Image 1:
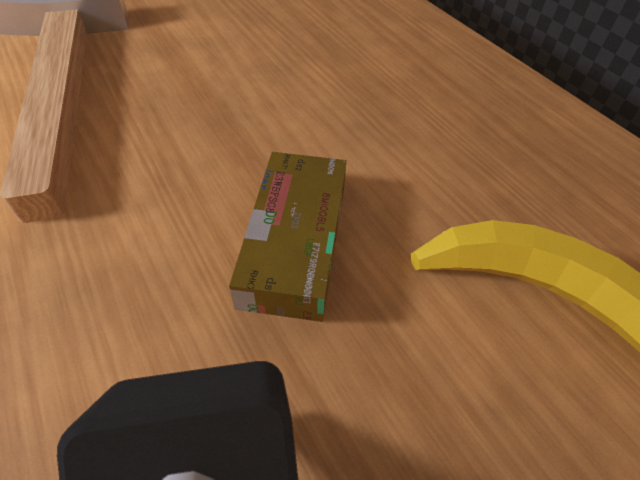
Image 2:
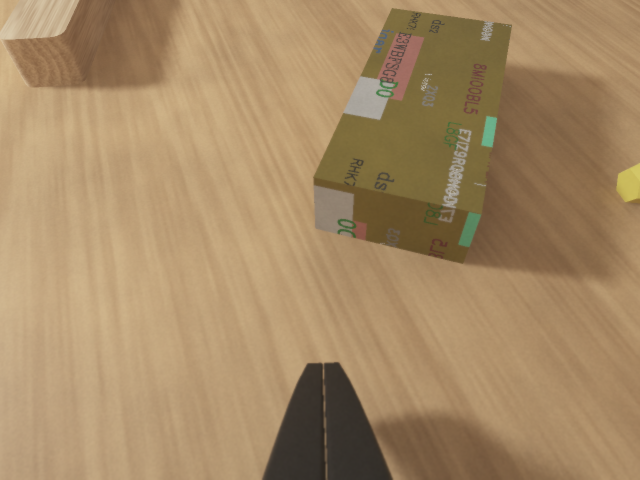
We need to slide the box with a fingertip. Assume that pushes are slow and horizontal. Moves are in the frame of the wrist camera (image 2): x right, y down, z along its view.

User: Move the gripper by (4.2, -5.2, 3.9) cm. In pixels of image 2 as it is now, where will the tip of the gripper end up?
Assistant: (448, 191)

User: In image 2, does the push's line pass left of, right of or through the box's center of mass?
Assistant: Right of it

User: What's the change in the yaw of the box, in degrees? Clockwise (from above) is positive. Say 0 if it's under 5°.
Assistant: -10
